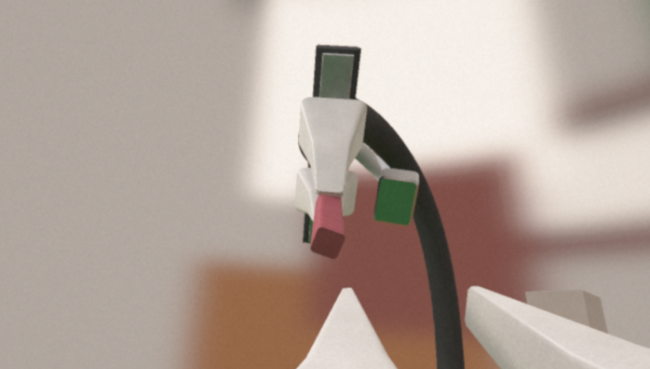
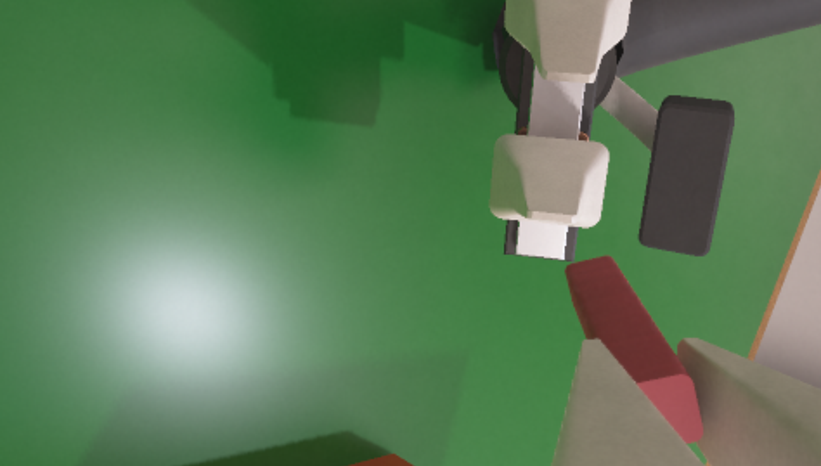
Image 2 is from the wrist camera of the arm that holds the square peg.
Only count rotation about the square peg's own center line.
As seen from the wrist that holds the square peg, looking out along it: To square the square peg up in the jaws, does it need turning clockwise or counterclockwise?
Clockwise
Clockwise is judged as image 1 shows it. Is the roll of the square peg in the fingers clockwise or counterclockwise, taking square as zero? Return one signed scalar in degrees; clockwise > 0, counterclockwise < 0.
16
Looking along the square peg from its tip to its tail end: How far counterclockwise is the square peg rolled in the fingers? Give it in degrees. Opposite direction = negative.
-16
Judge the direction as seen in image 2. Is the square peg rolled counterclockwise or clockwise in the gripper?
Counterclockwise
